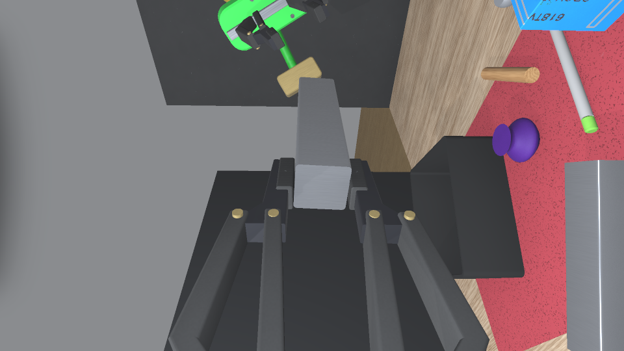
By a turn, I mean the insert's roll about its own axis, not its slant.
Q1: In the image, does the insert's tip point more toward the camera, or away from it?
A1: away
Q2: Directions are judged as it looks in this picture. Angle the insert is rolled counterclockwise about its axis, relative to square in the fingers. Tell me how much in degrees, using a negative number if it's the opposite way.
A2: -3
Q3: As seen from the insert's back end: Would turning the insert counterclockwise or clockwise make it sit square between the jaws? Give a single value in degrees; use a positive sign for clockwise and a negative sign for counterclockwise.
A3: -3
